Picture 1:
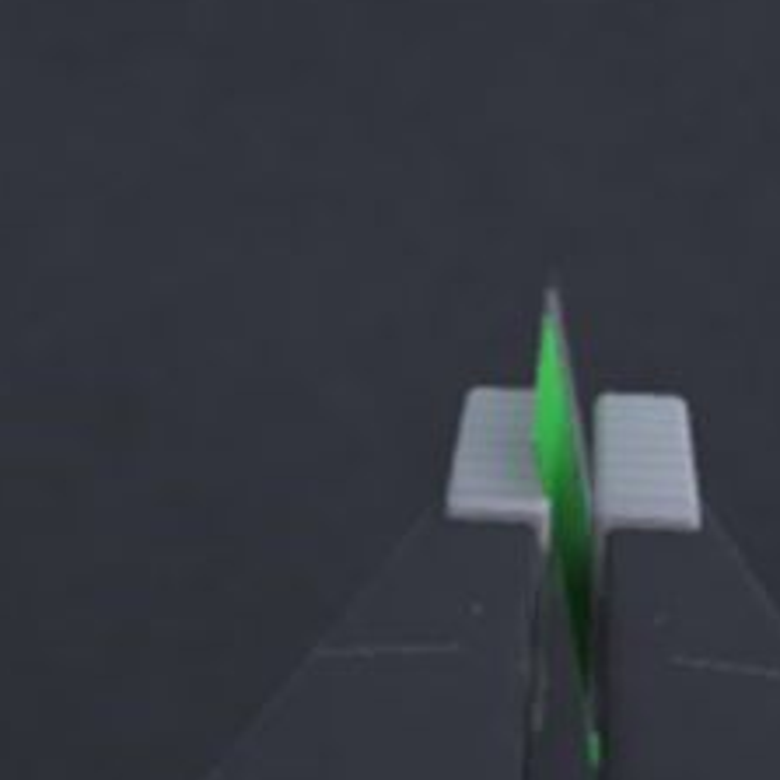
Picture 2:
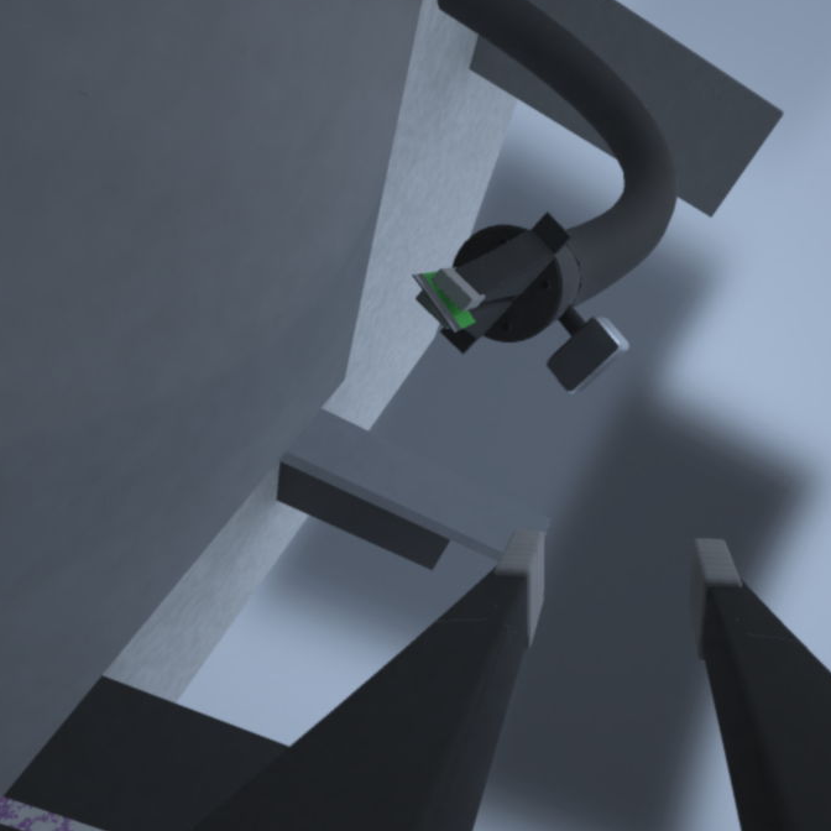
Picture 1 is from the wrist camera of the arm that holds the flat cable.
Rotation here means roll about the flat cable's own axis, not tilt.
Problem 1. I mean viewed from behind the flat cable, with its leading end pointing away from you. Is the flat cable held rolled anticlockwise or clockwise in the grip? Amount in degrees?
Anticlockwise, 11 degrees
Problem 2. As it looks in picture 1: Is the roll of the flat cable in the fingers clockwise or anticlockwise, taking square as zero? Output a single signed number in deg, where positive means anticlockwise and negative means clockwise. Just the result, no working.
11
